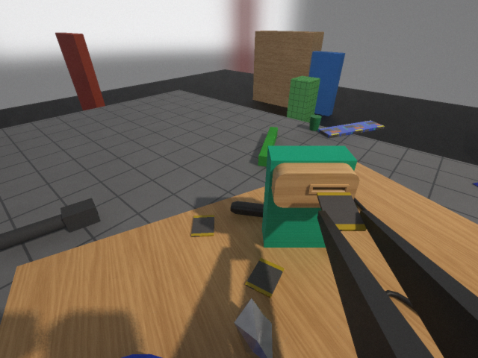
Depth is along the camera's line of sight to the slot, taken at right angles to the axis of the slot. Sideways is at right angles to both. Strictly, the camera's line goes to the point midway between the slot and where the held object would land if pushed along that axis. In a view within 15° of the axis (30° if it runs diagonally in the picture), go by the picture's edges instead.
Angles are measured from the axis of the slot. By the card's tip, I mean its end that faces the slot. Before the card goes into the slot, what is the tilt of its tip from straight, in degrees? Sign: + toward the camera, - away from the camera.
+9°
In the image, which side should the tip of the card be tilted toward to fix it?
Left
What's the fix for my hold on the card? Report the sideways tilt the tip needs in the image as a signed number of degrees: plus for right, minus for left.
-6°
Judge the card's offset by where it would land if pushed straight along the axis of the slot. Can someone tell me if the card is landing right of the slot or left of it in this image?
It's landing right of it.
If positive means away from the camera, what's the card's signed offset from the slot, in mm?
-1.8 mm
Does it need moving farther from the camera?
Yes.
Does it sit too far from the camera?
No.
